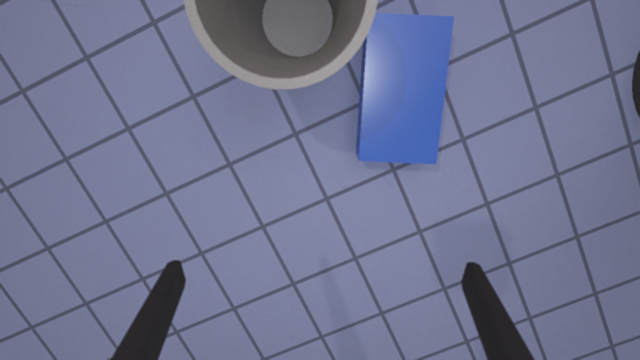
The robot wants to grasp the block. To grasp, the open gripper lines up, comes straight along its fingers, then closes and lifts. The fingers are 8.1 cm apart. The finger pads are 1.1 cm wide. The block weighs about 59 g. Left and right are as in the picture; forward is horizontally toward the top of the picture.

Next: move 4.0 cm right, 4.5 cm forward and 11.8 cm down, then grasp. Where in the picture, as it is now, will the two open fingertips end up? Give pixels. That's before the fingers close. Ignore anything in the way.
(322, 89) and (473, 90)

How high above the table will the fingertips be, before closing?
0.8 cm

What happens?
It's held firmly, and lifts cleanly.
